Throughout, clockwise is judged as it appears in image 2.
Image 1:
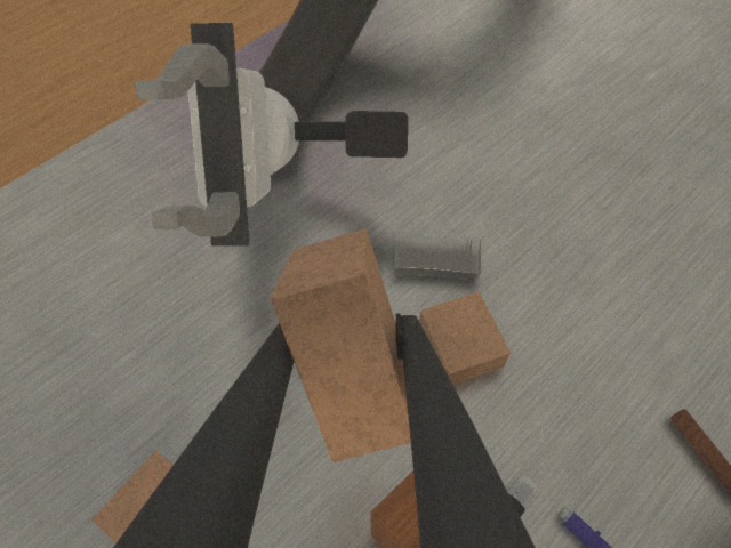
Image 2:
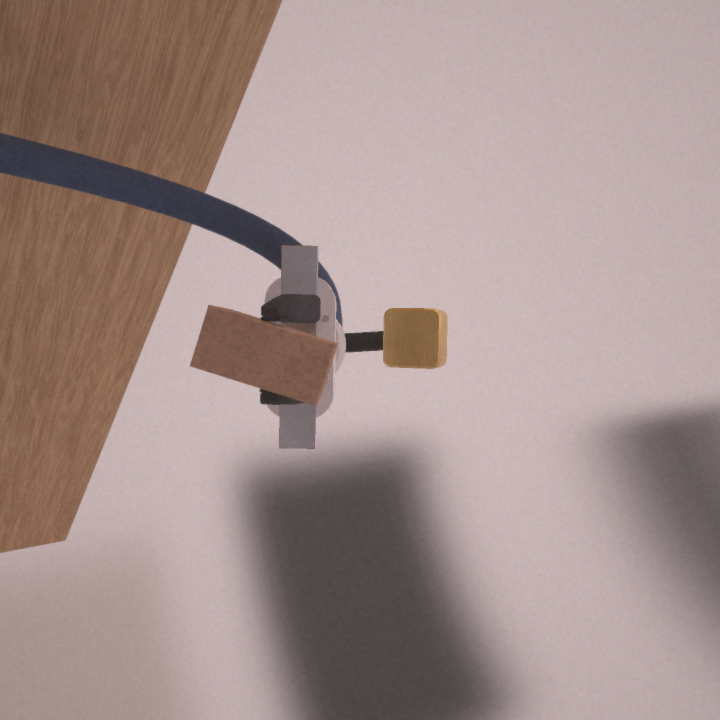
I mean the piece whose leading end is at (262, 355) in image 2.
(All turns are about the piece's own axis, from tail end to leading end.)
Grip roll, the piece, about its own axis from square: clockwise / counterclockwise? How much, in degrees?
Clockwise, 16.6°
